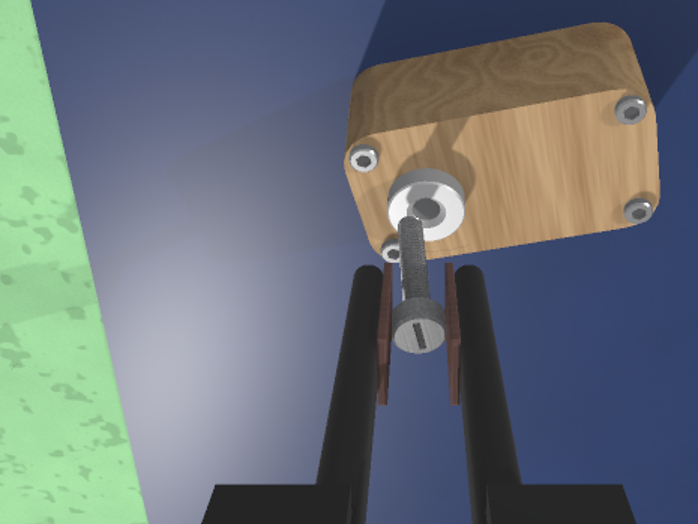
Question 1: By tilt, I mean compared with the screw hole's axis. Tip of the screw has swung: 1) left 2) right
1
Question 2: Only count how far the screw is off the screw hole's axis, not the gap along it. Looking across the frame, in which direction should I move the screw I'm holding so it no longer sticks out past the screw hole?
To the right.
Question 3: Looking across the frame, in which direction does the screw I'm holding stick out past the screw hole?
To the left.
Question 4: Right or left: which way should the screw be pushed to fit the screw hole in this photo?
It should be pushed to the right.
